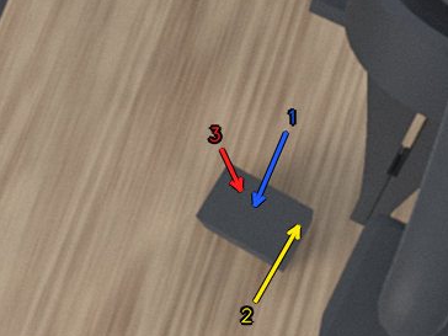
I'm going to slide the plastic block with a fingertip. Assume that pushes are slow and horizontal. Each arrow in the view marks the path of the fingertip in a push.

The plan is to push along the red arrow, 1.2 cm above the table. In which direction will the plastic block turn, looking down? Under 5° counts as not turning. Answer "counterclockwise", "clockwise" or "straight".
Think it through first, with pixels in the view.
The push goes from (221, 150) to (240, 189).
In the view, it goes mostly down.
The center of mass is at (256, 219).
The push's line passes through the center of mass.
Pushing down, through the center of mass, slides it with almost no turn.
Answer: straight
